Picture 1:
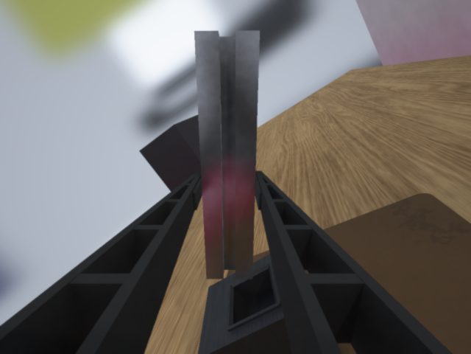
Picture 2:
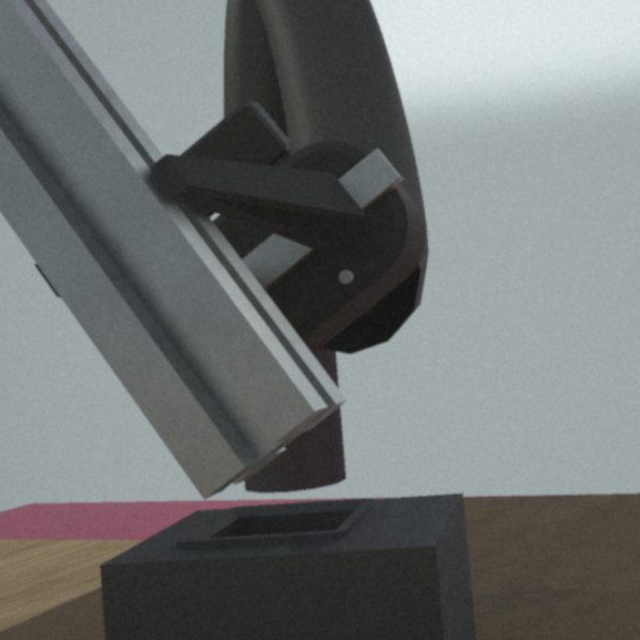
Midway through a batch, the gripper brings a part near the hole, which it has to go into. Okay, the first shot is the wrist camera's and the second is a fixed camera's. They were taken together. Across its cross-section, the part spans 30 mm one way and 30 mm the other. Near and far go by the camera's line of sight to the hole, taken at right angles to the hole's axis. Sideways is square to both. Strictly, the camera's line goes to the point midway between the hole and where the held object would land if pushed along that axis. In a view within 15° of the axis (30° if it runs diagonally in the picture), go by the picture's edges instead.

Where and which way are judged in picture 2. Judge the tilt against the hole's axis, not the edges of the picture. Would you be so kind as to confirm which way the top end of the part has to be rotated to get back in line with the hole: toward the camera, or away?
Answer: Toward
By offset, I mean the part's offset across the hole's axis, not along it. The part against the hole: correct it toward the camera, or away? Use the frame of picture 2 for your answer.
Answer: away
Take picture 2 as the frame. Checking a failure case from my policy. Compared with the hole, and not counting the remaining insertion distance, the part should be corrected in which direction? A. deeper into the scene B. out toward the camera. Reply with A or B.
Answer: A
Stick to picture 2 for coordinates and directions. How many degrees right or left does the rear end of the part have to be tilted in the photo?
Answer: 31° right.
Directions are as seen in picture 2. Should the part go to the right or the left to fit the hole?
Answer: It should go to the left.
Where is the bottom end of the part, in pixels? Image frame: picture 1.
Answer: (230, 263)
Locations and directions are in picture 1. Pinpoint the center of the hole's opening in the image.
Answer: (250, 292)
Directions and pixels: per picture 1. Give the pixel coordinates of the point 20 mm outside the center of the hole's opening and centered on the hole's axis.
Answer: (234, 271)
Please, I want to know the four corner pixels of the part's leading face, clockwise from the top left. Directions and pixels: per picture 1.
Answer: (211, 250), (249, 250), (252, 279), (206, 279)
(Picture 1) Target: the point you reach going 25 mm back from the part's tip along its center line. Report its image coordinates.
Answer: (229, 232)
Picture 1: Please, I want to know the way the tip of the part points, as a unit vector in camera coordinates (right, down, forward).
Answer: [0.00, 0.95, 0.31]
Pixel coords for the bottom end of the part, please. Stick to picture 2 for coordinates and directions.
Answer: (280, 446)
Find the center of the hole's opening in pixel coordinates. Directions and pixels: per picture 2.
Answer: (280, 518)
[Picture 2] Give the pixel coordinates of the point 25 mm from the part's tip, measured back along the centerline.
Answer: (214, 357)
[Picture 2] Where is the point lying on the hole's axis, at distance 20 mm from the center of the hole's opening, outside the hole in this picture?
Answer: (273, 432)
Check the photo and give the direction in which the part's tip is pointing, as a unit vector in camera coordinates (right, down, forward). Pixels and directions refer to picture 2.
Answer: [0.61, 0.78, -0.16]
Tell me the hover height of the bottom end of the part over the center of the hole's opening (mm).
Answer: 18.1
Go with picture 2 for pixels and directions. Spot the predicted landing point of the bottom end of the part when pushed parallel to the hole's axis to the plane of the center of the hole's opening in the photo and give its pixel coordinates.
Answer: (286, 529)
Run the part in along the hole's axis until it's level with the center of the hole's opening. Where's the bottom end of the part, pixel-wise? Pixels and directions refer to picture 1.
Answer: (243, 281)
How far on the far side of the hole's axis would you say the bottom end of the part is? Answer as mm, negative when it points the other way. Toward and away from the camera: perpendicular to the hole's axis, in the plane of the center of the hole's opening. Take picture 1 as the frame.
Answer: 14.1
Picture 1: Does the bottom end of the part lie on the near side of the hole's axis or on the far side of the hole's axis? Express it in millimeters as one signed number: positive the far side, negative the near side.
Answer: 14.1
